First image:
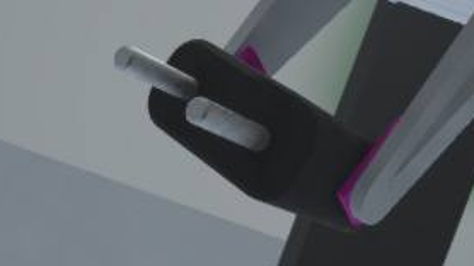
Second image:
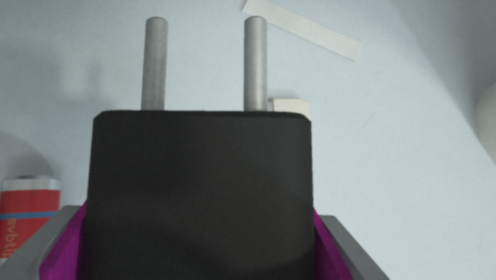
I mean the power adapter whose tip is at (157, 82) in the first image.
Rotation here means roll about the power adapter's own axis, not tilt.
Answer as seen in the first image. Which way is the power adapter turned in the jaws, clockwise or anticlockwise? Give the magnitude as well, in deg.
Clockwise, 6.3°
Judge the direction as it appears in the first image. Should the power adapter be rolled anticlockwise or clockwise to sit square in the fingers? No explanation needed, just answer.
Anticlockwise
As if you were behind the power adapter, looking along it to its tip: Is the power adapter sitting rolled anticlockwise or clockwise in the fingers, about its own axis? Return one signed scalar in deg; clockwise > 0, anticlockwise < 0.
-6.3
